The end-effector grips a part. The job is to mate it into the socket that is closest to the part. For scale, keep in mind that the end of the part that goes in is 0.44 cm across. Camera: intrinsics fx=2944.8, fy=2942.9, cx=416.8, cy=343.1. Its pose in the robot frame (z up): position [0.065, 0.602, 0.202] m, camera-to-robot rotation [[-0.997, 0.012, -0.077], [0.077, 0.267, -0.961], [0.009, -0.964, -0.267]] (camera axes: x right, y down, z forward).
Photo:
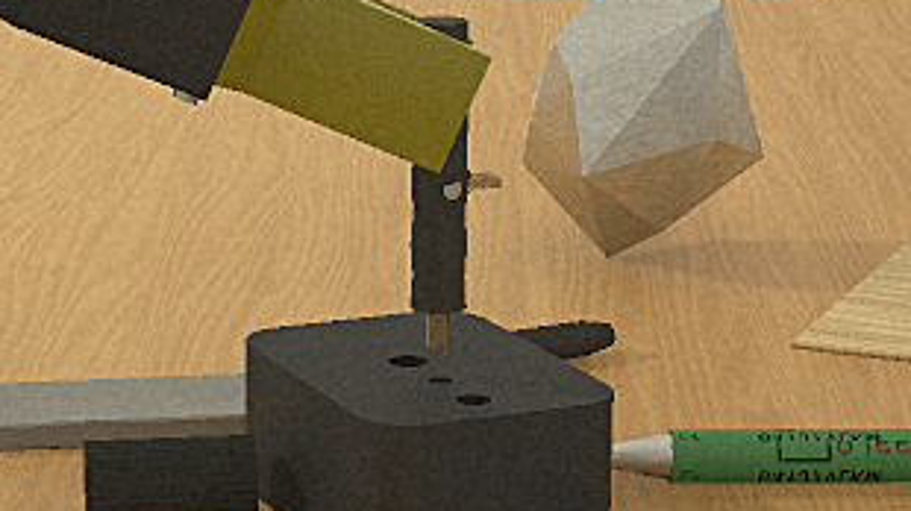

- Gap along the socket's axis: 3.6 mm
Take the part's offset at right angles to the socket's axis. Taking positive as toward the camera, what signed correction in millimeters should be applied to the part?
+3.8 mm
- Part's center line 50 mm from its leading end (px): [440, 91]
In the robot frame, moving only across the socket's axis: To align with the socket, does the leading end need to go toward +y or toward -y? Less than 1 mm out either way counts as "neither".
+y
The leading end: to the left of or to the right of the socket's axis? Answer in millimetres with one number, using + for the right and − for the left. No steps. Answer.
-0.6
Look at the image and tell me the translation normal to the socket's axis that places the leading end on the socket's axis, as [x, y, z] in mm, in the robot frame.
[-0.2, 3.8, 0.0]
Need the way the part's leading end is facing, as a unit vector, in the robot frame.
[0.00, 0.00, -1.00]
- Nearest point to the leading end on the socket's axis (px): [440, 361]
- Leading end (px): [437, 356]
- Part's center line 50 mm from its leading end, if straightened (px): [440, 91]
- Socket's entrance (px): [440, 380]
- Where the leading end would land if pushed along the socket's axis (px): [437, 374]
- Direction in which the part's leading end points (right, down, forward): [-0.01, 0.96, 0.27]
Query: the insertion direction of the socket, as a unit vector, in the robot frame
[0.00, 0.00, -1.00]
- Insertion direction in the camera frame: [-0.01, 0.96, 0.27]
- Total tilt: 0.0°
